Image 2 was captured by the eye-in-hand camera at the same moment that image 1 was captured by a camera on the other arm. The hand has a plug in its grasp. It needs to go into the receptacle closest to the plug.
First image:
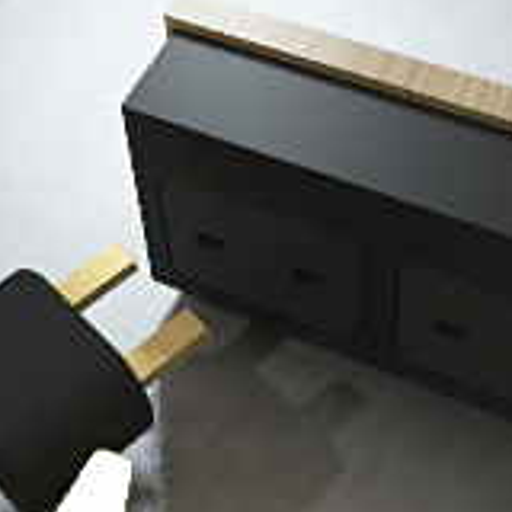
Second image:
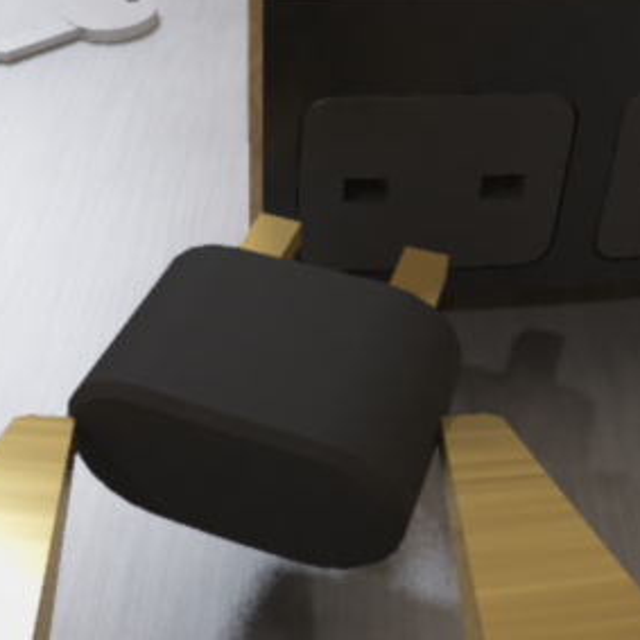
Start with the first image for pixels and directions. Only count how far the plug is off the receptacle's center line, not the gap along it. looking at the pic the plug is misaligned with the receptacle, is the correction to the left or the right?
to the right

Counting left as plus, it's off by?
14 mm

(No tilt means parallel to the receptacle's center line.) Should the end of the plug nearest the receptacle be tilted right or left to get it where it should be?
left

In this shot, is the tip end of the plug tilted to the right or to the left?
It's tilted to the right.

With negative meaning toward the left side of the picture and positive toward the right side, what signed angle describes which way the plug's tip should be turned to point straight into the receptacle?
-20.6°

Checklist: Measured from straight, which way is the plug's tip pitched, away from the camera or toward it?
The tip is pitched 7.7° toward the camera.
